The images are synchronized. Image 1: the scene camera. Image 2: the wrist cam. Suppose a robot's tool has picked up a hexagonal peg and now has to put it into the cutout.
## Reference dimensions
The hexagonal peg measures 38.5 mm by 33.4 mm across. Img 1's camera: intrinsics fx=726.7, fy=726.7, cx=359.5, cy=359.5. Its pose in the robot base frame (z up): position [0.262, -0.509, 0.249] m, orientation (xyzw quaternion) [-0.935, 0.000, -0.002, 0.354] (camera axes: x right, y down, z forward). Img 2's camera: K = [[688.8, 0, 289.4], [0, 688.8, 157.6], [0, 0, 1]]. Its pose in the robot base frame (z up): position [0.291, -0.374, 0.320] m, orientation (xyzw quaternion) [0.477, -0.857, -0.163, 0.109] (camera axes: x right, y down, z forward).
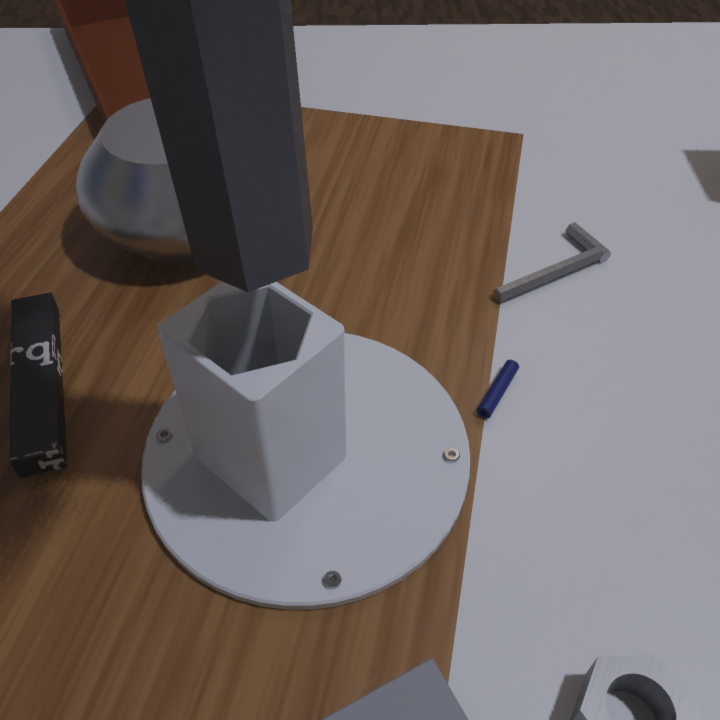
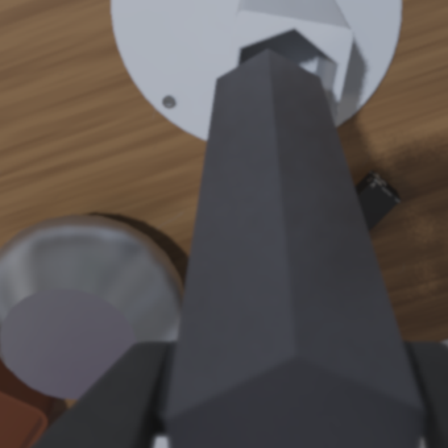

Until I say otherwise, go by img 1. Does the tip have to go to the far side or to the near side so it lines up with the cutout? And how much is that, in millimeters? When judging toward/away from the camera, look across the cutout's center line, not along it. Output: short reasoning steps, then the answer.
Img 1: tip at (255, 248), cutout at (250, 327)
Img 2: tip at (268, 106), cutout at (284, 84)
Let g be the gap along the axis, d the offset away from img 1's camera, and s the offset to the right in img 1
s ≈ 5.2 mm
In img 1 it looks 23.3 mm out along the axis: 0.7 g + 0.71 d - 0.01 s = 23.3
In img 2 it looks -5.9 mm across the axis (right is positive): -0.79 d - 0.62 s = -5.9
Solving: g = 29.9 mm, d = 3.4 mm
Answer: 3.4 mm to the near side

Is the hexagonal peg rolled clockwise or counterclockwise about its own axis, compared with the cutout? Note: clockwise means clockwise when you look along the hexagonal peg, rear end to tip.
Counterclockwise

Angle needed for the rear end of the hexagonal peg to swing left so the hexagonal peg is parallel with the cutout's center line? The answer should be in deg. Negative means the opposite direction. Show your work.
Tip at (255, 248)
50 mm back along its center line: (228, 94)
If it were straight, that would be at (235, 94)
The difference has a component of 6.8 px left
At about 4.01 px/mm, that's 6.8 / 4.01 = 1.7 mm
Its rear end leans asin(1.7 / 50) = 2° that way, so its tip points right
Answer: -2
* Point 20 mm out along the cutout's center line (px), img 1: (243, 282)
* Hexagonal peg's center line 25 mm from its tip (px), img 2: (270, 134)
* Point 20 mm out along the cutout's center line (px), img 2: (286, 101)
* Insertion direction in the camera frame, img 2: [-0.03, -0.38, 0.92]
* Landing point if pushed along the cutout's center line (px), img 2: (268, 80)
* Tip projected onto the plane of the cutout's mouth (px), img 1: (265, 317)

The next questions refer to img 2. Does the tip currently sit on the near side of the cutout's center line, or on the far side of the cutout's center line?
Near side
